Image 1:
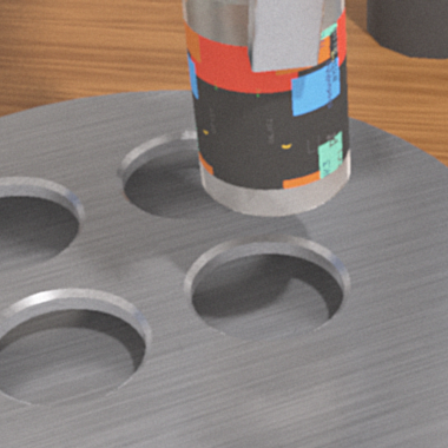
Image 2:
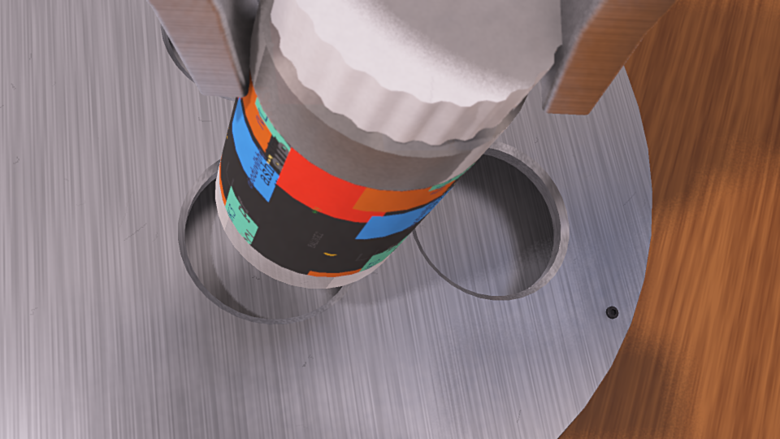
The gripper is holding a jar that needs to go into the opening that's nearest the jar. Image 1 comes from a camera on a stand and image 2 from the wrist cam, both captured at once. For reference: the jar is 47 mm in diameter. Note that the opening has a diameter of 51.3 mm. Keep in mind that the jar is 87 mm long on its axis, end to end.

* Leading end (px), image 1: [276, 176]
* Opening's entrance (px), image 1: [267, 285]
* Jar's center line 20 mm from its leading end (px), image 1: [272, 122]
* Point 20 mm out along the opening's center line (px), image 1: [265, 237]
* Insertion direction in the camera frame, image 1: [0.01, 0.77, 0.64]
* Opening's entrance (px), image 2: [274, 232]
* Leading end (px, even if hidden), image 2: [311, 199]
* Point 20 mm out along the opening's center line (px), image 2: [284, 208]
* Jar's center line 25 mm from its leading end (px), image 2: [335, 154]
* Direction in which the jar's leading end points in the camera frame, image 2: [-0.30, 0.37, 0.88]
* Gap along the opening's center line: 40.5 mm
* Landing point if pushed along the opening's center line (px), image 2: [287, 249]
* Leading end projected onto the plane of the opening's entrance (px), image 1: [278, 275]

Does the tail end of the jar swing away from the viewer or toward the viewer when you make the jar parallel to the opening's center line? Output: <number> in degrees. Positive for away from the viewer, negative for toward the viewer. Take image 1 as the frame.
-1

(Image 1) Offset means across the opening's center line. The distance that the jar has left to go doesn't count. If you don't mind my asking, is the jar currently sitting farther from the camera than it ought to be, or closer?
farther

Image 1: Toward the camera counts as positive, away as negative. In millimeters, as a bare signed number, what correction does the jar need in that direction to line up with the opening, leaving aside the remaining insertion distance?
4.9

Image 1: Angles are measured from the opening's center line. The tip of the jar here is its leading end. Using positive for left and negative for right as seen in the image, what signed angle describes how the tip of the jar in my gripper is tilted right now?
-2°

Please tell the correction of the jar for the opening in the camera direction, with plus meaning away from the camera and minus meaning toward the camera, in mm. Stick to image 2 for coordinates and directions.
+3.3 mm

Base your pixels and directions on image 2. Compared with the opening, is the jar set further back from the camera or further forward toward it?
Further forward
